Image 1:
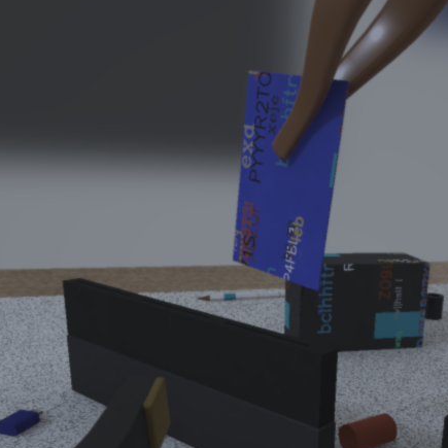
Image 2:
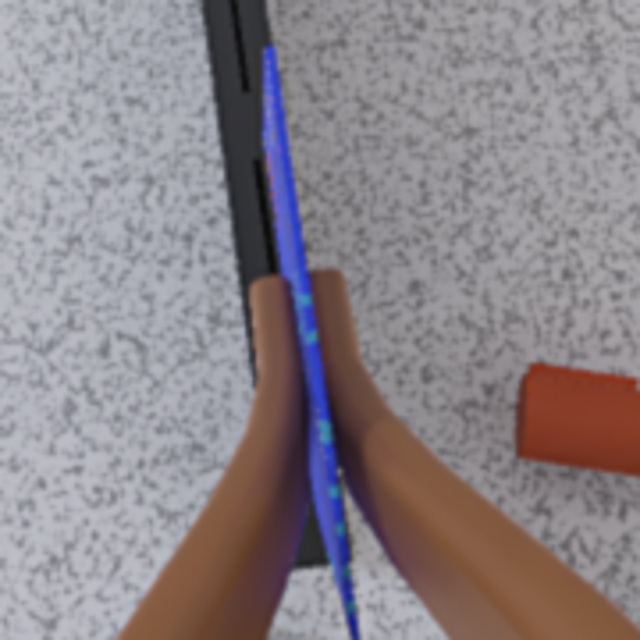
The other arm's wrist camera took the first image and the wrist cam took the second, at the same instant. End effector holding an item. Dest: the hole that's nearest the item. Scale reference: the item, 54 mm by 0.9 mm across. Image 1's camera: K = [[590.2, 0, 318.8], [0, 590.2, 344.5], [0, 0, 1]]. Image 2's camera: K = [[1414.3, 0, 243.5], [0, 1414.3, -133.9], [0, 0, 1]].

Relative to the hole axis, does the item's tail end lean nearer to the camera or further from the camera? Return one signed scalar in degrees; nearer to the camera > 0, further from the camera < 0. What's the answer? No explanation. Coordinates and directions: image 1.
4
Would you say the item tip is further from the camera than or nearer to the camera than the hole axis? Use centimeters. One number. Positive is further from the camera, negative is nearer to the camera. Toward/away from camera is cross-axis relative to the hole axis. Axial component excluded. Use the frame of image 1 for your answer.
-0.06
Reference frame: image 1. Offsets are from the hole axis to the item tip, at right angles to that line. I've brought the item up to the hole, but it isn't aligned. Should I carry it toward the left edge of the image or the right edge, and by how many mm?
The left edge, 3.6 mm
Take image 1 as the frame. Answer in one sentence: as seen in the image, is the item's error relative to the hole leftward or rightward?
Its error is rightward.
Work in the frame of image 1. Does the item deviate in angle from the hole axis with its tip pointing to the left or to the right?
left
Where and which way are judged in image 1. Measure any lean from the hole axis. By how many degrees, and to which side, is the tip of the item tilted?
5° to the left
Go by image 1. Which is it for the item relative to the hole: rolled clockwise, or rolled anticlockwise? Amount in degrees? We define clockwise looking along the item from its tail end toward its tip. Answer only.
0°
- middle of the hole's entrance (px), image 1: [265, 333]
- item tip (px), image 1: [273, 275]
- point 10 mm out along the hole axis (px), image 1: [265, 313]
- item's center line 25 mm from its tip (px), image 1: [279, 221]
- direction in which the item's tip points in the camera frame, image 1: [-0.14, 0.92, 0.36]
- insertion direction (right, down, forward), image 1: [-0.04, 0.95, 0.31]
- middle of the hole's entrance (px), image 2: [279, 315]
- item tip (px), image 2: [291, 315]
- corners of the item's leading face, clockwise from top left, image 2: [265, 146], [270, 146], [320, 495], [314, 496]
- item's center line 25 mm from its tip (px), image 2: [295, 318]
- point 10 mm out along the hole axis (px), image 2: [278, 309]
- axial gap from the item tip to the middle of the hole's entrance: 2.89 cm
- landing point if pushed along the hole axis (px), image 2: [293, 332]
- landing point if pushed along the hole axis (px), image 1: [272, 334]
